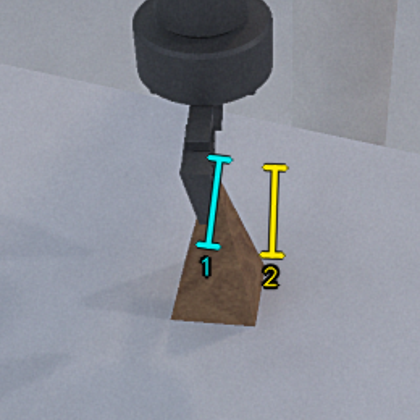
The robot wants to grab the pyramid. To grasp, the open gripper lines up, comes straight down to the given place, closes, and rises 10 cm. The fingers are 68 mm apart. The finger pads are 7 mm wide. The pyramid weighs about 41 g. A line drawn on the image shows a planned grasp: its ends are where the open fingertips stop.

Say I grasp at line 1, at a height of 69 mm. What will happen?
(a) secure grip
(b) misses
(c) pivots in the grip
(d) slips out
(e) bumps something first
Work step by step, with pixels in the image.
Open fingertips: (208, 245) and (219, 158)
Way in: clear.
The fingers overlap it by 13 mm from their tips.
Width at the pads: 12 mm
Once gripped, the pads press on it about 15° from head-on.
Weight: about 41 g
Center of mass: (217, 263), 0 mm horizontally from the middle of where it's gripped
The pads can hold that.
Answer: a
